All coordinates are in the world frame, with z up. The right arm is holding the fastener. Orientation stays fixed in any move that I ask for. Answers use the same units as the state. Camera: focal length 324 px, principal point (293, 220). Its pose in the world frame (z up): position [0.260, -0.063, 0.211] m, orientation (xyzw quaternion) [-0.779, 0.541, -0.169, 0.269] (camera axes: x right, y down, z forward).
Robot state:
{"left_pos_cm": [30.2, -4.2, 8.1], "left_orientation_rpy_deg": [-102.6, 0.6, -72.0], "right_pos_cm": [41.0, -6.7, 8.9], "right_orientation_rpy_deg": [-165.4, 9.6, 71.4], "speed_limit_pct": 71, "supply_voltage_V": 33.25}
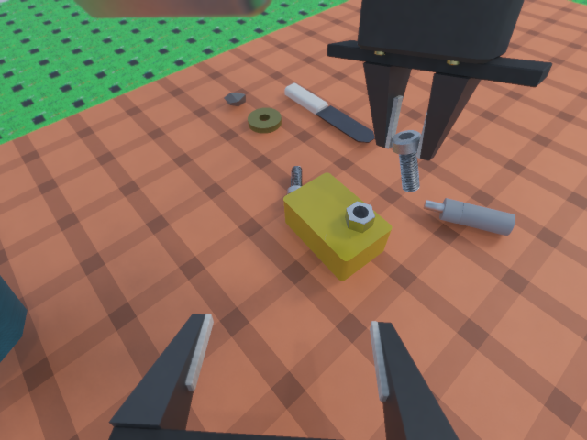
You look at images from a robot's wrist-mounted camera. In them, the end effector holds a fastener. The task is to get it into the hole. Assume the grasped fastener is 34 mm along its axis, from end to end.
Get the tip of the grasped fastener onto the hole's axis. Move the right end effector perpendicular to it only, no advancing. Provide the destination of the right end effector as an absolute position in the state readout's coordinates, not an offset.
[40.4, -4.2, 8.9]
